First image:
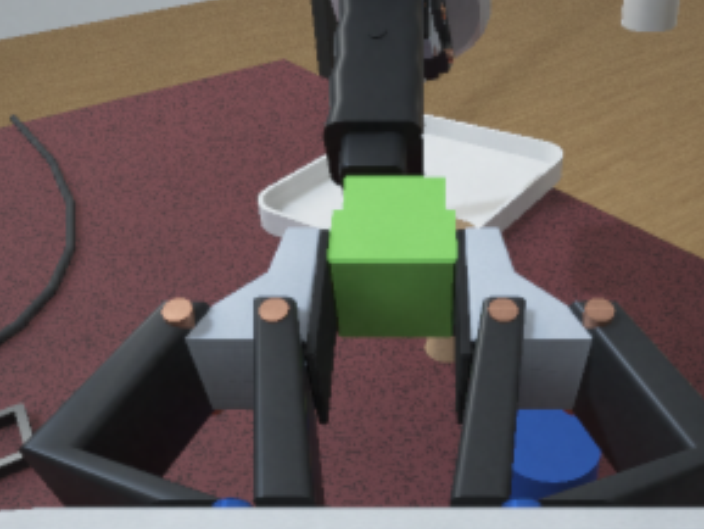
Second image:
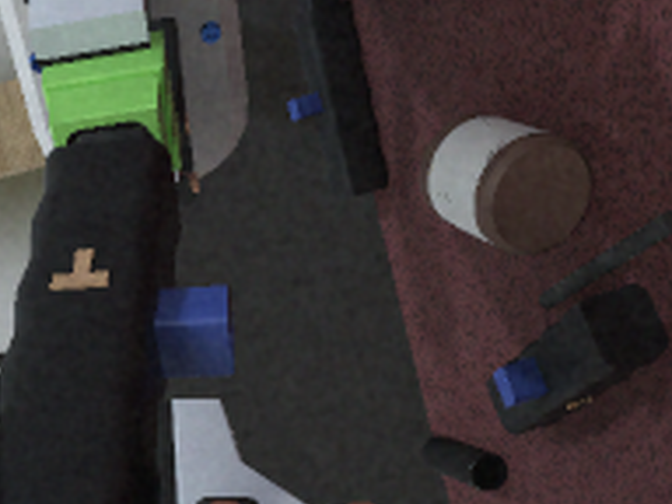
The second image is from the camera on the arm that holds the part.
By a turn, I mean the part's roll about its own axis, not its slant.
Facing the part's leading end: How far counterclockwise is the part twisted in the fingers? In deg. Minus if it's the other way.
-10

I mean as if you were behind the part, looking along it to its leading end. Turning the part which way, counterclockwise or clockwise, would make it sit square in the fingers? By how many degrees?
clockwise, 10°

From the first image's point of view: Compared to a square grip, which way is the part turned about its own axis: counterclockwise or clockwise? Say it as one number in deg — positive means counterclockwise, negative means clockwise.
-10
